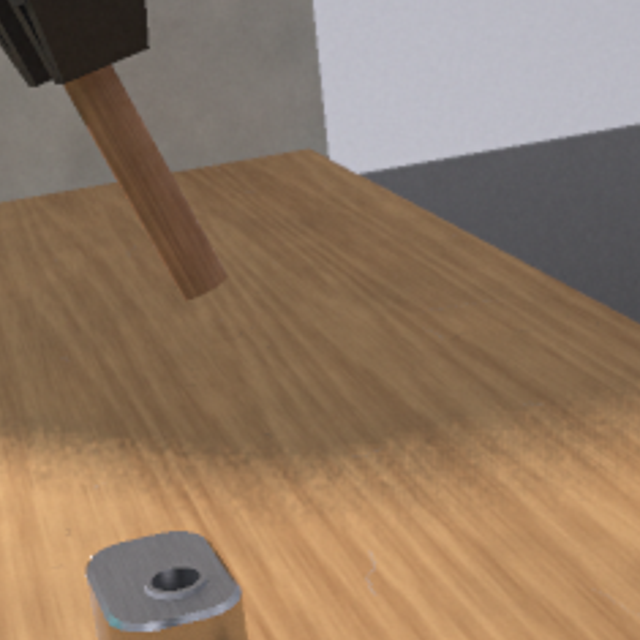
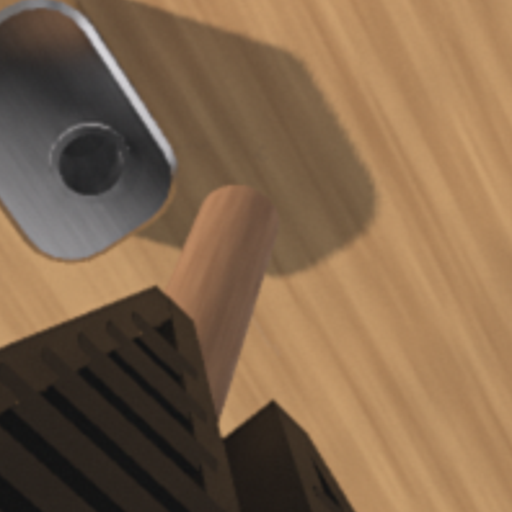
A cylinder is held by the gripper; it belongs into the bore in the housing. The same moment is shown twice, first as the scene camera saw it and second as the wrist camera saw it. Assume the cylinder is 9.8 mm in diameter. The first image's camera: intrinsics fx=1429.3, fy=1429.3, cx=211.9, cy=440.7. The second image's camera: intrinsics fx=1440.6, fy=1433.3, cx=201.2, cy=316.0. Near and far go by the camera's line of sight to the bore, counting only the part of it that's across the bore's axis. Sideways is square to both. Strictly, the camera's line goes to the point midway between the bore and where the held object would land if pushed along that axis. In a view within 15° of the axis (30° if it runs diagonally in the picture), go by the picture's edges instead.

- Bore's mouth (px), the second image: (90,165)
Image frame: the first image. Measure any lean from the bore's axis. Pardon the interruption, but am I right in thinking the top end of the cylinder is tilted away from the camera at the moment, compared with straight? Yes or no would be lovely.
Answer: Yes
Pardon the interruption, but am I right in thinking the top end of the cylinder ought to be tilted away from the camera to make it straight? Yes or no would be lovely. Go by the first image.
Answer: No
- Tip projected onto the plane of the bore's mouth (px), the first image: (243,558)
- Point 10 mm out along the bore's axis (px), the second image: (97,183)
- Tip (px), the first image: (205,286)
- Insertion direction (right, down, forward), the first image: [0.13, 0.92, 0.36]
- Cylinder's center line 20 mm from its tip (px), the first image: (156,198)
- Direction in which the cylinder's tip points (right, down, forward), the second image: [0.17, -0.47, 0.87]
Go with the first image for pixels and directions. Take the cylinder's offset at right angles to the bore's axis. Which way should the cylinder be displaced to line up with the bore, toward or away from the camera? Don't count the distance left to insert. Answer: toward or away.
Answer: toward
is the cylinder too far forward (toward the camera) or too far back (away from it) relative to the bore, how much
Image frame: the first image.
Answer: too far back, 4.9 mm
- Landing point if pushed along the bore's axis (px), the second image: (165,103)
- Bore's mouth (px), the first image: (175,578)
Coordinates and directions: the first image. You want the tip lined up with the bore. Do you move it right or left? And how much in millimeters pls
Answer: 14.8 mm left
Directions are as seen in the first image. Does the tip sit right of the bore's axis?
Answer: Yes
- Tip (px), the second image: (238,222)
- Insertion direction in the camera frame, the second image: [-0.17, -0.38, 0.91]
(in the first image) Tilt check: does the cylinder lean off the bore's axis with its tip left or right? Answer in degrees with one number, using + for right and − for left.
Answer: +21
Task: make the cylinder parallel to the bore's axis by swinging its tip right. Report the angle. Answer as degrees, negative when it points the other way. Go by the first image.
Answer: -21
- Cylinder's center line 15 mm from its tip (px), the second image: (218,276)
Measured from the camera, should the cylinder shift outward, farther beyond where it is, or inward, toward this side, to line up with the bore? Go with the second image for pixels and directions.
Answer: Outward
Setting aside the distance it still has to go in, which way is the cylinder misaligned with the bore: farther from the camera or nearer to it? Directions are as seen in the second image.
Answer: Nearer
